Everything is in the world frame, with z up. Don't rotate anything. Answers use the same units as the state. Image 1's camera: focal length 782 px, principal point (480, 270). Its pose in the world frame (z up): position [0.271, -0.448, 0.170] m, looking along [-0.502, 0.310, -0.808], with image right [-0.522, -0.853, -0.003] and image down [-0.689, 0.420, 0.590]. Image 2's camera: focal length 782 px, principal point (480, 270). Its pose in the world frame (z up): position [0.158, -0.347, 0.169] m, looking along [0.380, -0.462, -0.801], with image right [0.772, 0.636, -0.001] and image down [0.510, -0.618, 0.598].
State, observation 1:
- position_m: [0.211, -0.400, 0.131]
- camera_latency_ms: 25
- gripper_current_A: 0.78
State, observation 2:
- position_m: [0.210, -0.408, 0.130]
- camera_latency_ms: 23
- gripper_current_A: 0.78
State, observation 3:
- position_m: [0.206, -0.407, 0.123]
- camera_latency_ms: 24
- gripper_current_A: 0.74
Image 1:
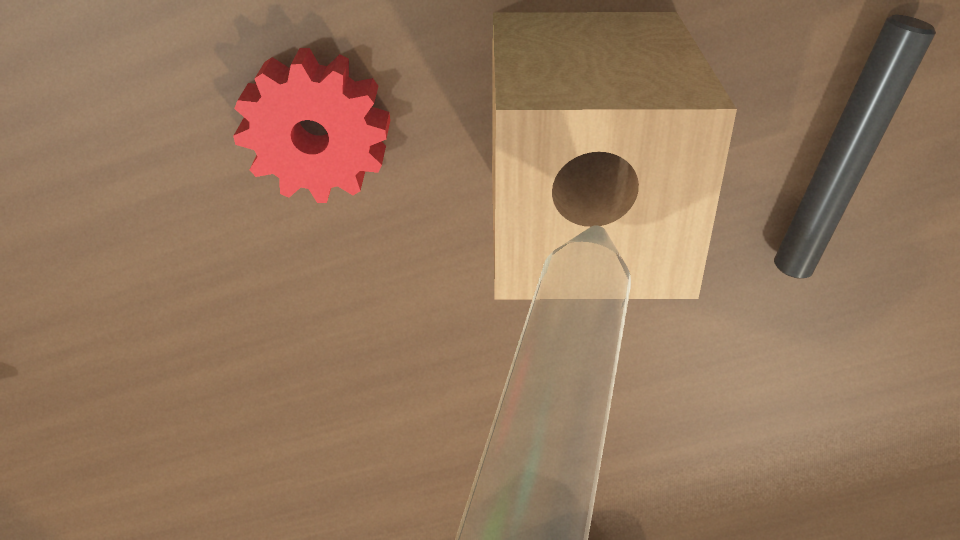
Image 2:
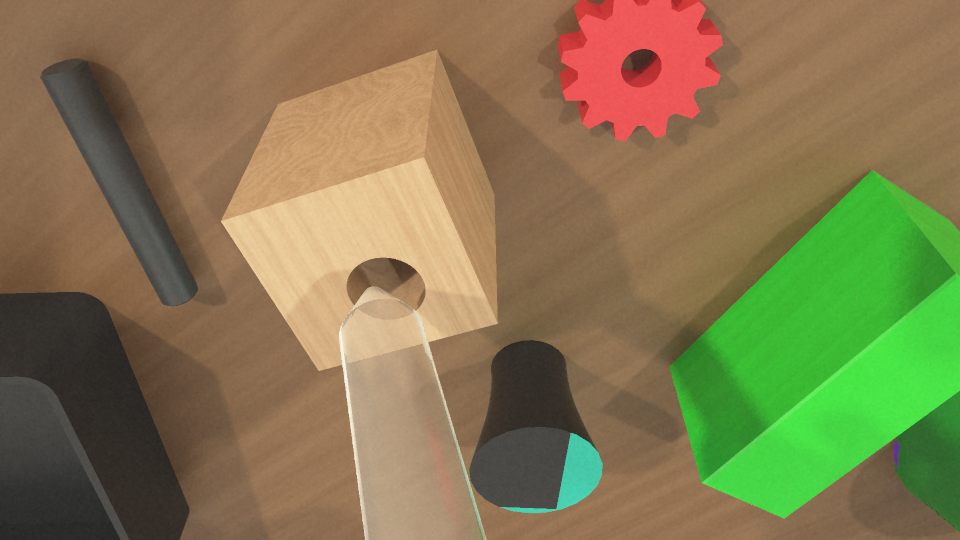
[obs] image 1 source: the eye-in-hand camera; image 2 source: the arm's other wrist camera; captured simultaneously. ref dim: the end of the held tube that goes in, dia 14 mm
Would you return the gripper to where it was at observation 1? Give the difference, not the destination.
[0.005, 0.007, 0.008]
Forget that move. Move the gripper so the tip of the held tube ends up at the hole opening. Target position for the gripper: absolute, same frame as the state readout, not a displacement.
[0.210, -0.409, 0.116]
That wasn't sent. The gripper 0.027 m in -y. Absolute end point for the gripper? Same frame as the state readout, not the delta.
[0.206, -0.434, 0.123]
